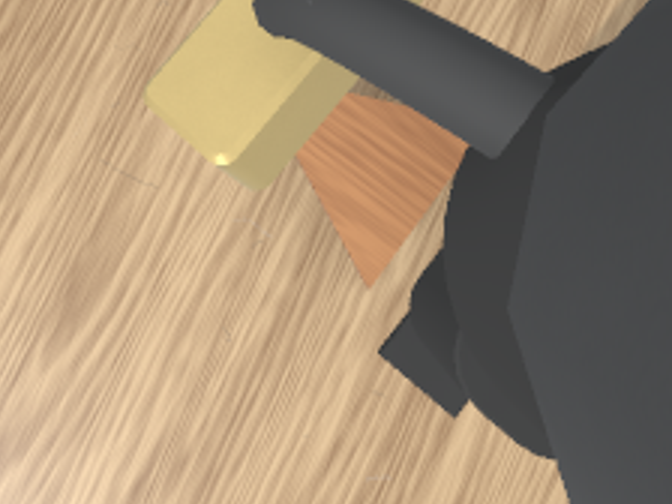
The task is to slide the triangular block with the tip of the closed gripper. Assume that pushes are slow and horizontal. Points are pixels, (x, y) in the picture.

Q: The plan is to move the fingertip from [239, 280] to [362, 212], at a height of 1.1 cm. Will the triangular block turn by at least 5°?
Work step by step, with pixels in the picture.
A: In the picture, it goes mostly right.
The center of mass is at [365, 161].
The push's line passes below the center of mass.
Pushing right, below the center of mass, turns it counterclockwise.
Answer: Yes
